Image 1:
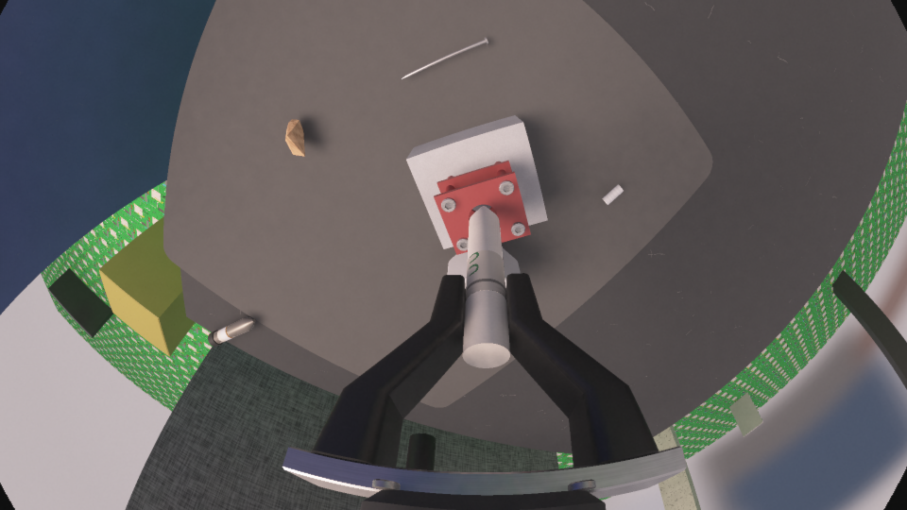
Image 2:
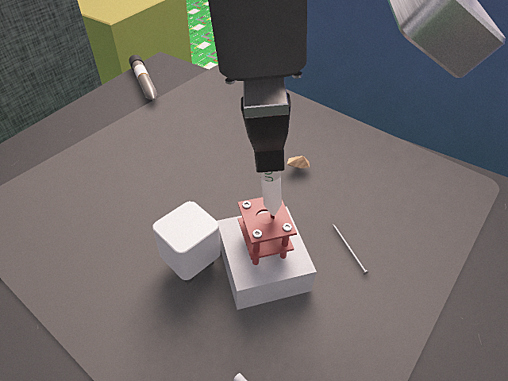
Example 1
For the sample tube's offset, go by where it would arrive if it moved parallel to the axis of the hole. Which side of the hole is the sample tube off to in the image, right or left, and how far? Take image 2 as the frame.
Right, 5.8 mm
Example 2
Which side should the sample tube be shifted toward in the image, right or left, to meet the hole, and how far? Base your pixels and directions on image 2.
Left, 5.8 mm
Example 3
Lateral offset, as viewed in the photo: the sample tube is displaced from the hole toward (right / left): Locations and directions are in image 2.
Right
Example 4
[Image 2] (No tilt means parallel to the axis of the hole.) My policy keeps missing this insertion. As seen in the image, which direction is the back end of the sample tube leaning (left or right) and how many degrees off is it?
Left, 7 degrees
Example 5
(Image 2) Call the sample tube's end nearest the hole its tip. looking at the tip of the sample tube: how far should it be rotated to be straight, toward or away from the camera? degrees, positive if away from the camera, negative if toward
+2°
